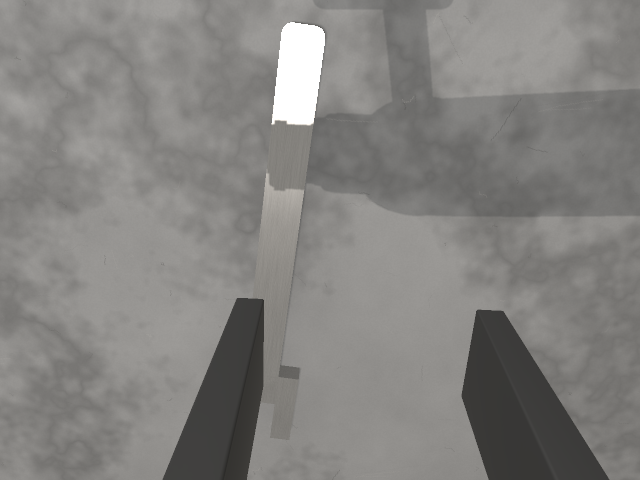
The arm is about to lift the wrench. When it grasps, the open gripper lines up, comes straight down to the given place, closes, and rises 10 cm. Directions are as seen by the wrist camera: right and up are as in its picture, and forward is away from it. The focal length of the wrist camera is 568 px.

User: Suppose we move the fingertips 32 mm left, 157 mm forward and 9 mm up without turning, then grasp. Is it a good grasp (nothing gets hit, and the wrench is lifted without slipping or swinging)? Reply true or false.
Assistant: true

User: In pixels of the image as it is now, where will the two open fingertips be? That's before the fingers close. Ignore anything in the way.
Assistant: (229, 264) and (314, 268)

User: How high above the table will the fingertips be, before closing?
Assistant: 6 mm
